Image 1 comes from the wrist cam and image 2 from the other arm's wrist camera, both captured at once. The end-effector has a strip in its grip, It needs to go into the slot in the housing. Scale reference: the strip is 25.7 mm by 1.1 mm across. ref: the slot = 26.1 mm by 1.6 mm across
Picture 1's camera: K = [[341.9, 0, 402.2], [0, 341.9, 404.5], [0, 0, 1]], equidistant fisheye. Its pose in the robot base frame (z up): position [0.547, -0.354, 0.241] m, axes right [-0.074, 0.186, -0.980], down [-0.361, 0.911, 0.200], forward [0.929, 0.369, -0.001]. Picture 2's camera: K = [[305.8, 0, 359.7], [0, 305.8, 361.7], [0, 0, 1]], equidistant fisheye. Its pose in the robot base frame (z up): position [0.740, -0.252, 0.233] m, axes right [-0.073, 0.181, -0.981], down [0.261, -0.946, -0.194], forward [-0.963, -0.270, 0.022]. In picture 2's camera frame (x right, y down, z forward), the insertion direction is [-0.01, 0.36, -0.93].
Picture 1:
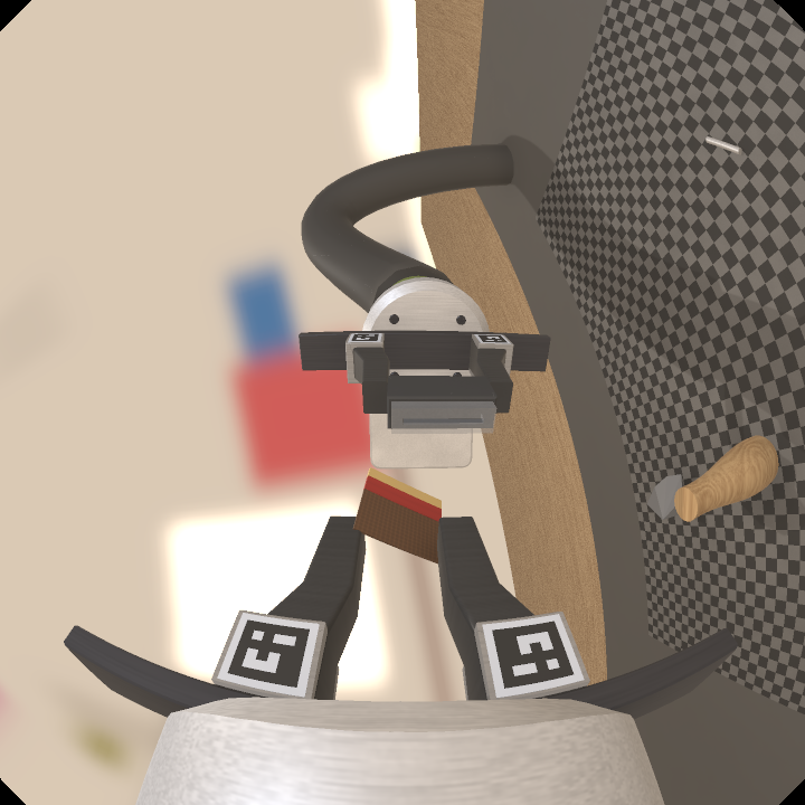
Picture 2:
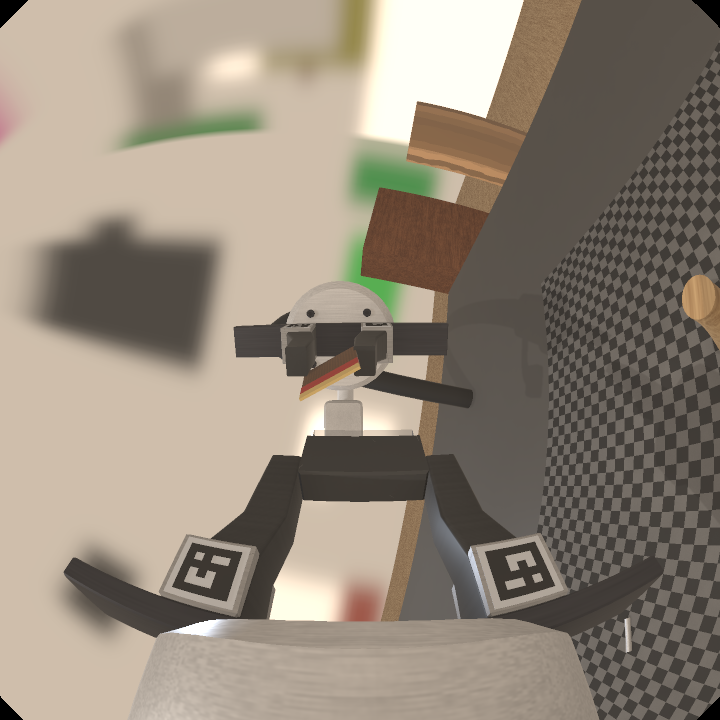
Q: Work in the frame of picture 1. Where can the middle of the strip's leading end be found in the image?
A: [406, 485]
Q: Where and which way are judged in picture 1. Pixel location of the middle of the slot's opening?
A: [444, 421]
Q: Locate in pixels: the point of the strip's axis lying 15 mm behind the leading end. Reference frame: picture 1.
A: [401, 519]
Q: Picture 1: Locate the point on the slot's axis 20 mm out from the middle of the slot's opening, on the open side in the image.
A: [452, 458]
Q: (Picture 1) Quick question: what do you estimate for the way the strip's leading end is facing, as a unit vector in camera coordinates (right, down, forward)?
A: [0.09, -0.44, 0.89]
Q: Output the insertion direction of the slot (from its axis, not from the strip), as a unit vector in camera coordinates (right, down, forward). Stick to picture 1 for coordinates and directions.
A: [-0.01, -0.46, 0.89]
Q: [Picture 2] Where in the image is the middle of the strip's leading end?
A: [329, 384]
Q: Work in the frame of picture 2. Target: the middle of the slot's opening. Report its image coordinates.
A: [363, 441]
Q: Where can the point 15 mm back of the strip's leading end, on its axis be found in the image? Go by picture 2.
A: [329, 369]
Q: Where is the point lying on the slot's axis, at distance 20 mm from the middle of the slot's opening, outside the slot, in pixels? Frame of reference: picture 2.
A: [363, 412]
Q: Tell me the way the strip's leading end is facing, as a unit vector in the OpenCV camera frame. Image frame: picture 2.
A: [0.09, 0.35, -0.93]
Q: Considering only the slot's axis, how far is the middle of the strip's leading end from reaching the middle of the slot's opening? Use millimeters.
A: 12.1 mm
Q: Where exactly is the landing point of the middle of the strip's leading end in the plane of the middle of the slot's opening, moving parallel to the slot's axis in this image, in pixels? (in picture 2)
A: [325, 400]
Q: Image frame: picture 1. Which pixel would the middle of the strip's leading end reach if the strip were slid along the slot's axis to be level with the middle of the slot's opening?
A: [405, 462]
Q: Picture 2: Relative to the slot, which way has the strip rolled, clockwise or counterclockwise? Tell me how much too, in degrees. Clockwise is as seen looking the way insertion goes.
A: 28 deg clockwise
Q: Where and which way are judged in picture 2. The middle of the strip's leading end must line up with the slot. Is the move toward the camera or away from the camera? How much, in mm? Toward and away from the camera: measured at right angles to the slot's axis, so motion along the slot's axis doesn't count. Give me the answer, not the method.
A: 15.1 mm away
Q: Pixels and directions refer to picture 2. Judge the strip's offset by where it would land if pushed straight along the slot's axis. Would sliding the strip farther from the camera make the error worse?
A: No
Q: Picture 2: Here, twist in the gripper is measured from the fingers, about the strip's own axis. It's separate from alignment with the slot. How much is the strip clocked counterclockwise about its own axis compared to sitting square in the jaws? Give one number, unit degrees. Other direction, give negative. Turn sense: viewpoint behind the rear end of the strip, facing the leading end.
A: -28
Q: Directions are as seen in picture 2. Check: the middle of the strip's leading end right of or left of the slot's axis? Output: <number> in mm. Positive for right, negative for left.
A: -14.1
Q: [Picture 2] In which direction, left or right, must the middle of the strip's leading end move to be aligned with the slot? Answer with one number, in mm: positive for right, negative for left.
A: 14.1
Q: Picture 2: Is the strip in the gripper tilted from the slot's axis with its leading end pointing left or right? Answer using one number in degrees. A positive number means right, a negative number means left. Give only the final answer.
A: 5
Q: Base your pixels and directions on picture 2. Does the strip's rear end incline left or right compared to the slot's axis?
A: left
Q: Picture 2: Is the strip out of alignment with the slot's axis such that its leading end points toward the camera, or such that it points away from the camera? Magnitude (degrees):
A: 1 deg toward
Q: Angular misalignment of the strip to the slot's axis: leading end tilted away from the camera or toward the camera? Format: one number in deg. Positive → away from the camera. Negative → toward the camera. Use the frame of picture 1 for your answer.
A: 1
